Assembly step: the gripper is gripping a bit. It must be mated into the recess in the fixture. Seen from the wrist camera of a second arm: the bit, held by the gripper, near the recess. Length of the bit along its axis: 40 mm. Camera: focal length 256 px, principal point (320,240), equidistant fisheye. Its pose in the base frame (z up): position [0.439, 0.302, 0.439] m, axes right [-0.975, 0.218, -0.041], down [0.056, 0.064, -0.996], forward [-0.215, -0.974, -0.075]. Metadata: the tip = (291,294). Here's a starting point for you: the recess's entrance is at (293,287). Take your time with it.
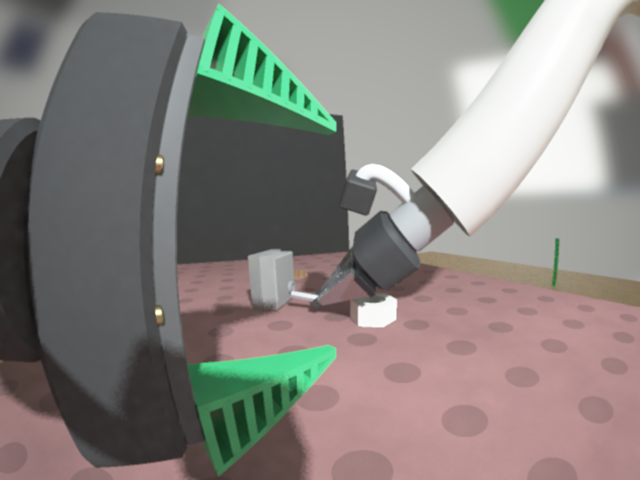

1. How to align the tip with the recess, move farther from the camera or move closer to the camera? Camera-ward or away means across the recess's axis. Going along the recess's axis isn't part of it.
farther
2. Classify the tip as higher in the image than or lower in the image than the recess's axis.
lower
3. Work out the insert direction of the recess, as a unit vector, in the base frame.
[0.89, -0.46, 0.00]
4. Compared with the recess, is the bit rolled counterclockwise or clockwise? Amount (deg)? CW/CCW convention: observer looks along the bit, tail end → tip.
Unclear from this view: probably between 0° and 65° counterclockwise. A closer look or another angle would help.
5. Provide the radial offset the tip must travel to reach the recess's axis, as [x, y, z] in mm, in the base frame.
[-14.6, -28.5, -1.2]
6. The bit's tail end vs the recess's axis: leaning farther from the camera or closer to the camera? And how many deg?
Hard to tell from this view: somewhere between 25° closer and 7° farther. A closer look or another angle would help.
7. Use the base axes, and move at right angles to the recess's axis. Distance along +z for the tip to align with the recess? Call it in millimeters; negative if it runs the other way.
-1.2
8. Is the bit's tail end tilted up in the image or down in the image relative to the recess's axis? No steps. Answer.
down
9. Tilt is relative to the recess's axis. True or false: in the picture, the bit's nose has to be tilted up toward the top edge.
False
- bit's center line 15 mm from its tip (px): (305,296)
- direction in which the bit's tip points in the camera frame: [-0.95, -0.10, 0.28]
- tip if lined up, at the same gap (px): (301,287)
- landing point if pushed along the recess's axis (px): (283,293)
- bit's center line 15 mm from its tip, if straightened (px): (305,294)
